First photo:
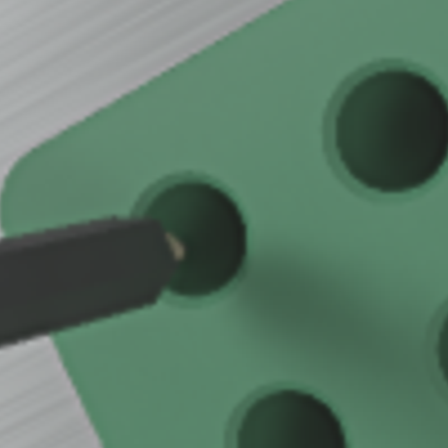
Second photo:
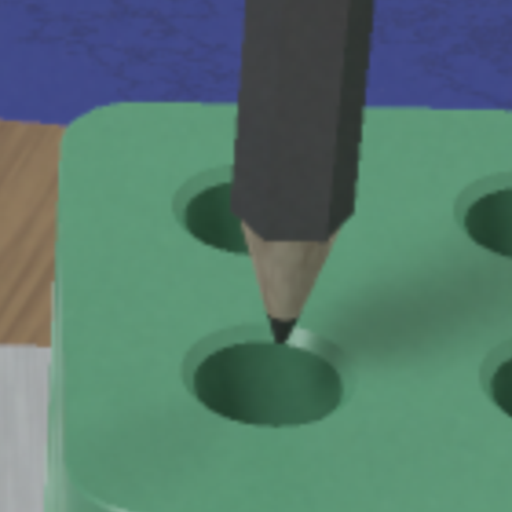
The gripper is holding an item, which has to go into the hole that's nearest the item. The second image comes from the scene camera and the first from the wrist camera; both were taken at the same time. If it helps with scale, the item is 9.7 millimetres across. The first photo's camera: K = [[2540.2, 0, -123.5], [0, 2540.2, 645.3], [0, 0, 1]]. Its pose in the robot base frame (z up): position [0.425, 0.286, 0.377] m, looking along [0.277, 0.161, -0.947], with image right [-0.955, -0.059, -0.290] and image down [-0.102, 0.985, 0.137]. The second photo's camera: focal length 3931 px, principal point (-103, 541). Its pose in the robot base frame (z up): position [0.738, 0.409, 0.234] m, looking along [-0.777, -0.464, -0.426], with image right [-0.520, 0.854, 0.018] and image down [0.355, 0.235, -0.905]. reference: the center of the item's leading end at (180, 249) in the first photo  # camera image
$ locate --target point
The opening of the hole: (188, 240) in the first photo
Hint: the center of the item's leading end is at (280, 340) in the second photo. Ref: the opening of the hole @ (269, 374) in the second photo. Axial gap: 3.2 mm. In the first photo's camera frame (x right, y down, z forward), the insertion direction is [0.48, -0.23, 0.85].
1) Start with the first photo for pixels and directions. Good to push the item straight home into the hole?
Yes. It's lined up and straight, so slide it straight in.
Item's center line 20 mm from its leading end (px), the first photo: (102, 267)
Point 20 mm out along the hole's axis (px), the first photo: (111, 259)
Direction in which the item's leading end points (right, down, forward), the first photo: [0.48, -0.22, 0.85]
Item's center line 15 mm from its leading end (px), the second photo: (294, 183)
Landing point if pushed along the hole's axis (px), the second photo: (277, 373)
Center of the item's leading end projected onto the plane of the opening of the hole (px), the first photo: (192, 246)
